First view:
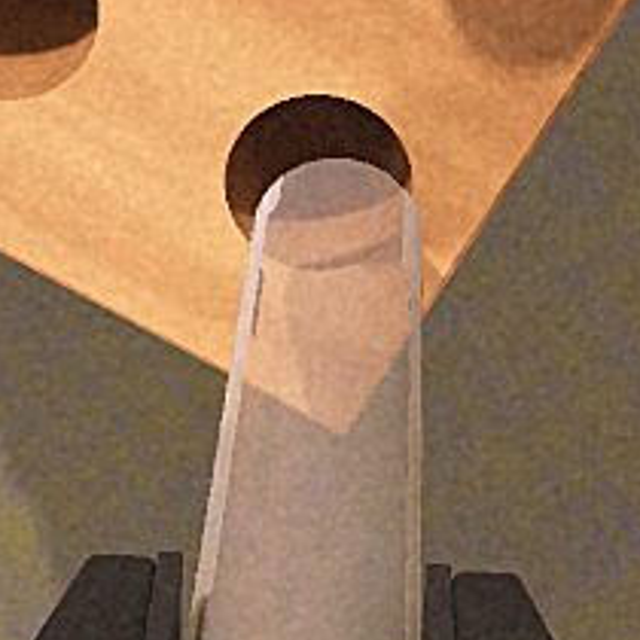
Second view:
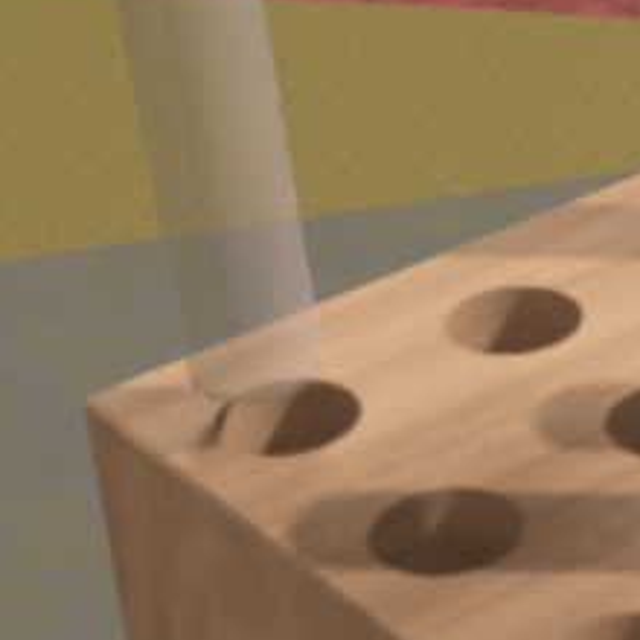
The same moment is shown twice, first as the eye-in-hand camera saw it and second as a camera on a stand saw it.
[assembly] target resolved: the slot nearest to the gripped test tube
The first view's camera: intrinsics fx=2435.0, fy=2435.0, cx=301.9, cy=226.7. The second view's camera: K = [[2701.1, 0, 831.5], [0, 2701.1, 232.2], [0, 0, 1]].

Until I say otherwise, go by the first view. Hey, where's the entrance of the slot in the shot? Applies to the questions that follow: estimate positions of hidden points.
(318, 183)

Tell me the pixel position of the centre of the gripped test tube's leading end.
(338, 230)

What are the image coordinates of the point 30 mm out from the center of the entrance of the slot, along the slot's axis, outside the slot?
(304, 360)

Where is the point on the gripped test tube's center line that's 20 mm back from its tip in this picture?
(327, 364)

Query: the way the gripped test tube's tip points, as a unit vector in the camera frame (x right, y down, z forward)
[0.05, -0.42, 0.91]

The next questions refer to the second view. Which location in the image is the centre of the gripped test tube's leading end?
(257, 375)

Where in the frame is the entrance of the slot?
(287, 417)

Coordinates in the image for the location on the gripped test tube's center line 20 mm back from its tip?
(220, 176)

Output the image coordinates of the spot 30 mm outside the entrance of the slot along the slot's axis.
(246, 123)

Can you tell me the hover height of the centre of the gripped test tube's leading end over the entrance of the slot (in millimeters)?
5.1

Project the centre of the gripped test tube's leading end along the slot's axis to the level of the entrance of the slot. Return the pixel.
(264, 423)

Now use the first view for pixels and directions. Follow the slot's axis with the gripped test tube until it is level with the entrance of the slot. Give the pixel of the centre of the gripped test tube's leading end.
(339, 204)

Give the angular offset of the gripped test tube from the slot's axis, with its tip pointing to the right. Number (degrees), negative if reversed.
1

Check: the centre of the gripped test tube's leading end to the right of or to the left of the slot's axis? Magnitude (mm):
1.6 mm right

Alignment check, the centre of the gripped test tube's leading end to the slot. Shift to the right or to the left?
Left

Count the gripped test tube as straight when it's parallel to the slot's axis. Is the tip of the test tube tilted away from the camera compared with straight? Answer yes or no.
no

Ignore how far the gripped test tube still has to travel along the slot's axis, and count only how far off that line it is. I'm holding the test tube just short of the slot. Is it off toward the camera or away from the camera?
It's off away from the camera.

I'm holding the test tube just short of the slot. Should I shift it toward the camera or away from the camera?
I should shift it toward the camera.

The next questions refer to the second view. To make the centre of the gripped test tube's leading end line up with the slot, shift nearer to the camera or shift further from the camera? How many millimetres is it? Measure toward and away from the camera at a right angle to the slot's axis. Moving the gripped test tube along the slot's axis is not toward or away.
0.5 mm further
